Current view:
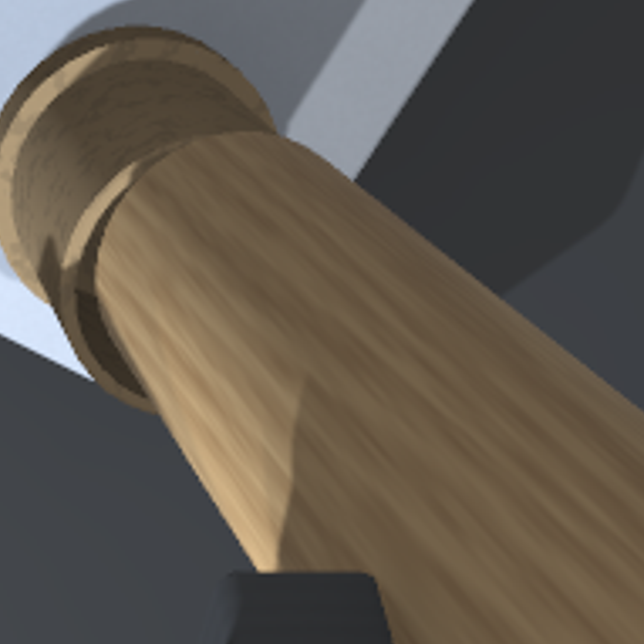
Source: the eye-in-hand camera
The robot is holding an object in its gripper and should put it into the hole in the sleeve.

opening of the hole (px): (207, 282)
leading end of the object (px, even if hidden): (224, 260)
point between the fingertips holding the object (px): (570, 626)
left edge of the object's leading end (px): (112, 261)
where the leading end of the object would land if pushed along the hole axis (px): (212, 246)
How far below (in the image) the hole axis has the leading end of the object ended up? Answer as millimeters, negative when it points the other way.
-3
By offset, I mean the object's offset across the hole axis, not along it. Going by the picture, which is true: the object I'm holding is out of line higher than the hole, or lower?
higher
